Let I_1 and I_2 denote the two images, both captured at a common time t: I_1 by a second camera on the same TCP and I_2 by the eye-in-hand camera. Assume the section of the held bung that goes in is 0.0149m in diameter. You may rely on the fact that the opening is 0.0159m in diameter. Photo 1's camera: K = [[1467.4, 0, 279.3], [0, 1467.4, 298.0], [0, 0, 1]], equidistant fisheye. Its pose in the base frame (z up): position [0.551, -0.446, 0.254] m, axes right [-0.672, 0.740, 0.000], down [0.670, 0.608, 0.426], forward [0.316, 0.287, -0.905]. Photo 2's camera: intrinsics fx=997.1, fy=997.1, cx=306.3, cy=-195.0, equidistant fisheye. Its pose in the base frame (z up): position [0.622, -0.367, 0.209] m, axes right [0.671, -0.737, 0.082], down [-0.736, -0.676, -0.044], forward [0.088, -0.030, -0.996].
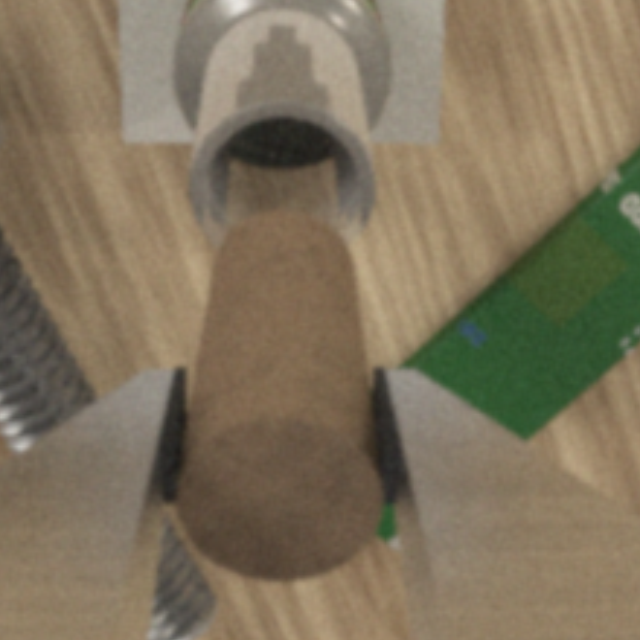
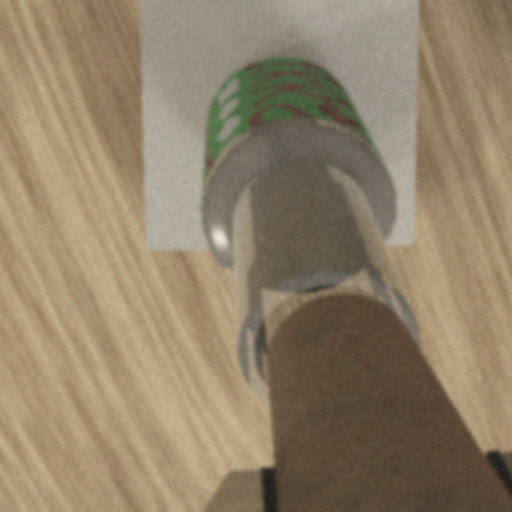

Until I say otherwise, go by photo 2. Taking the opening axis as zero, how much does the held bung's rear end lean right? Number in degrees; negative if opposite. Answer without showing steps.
2
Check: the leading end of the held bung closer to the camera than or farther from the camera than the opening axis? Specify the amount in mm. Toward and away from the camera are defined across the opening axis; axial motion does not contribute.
4.6 mm closer
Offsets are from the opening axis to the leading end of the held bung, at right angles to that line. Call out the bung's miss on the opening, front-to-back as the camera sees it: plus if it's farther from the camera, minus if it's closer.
-4.6 mm
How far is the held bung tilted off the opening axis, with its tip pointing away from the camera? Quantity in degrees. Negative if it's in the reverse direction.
4
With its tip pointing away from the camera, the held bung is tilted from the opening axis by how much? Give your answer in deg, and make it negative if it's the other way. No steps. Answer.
4
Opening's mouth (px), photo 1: (282, 190)
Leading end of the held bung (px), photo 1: (283, 273)
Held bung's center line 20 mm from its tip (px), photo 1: (281, 385)
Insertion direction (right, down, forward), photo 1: [0.00, -0.43, 0.90]
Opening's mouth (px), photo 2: (330, 350)
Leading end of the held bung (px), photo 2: (340, 358)
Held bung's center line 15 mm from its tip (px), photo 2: (364, 433)
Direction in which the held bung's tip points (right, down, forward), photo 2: [-0.09, 0.12, 0.99]
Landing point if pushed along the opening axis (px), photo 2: (329, 312)
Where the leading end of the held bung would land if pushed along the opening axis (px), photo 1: (283, 232)
